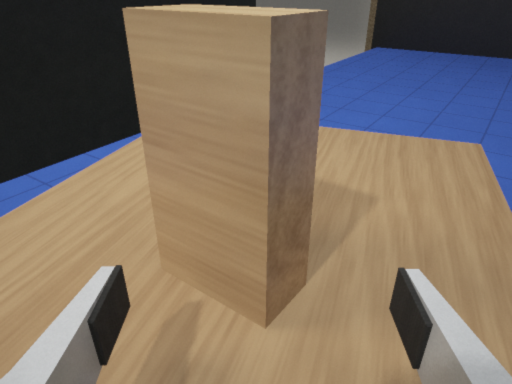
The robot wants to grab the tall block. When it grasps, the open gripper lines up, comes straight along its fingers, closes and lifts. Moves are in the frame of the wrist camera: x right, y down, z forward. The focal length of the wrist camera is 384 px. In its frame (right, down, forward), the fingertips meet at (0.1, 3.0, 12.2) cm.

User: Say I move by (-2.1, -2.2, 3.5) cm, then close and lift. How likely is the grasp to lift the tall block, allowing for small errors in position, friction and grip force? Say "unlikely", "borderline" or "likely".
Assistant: borderline

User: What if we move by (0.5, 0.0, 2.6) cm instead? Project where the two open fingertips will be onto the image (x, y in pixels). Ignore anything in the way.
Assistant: (163, 269) and (382, 270)
